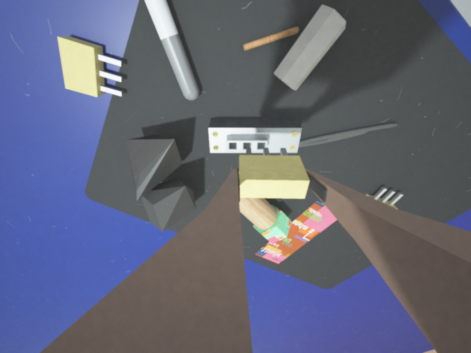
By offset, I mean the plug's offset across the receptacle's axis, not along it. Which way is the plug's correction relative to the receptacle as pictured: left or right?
Left
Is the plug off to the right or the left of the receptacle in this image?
The right
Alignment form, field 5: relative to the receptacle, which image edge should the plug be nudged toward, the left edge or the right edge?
Left edge
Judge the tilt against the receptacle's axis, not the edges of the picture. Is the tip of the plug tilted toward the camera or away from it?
toward
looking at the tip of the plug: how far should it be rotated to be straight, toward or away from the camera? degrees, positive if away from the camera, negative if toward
+3°
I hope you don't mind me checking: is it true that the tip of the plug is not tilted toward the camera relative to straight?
No
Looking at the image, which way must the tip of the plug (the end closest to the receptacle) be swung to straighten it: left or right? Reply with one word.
left
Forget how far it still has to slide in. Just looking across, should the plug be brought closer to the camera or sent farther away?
farther away
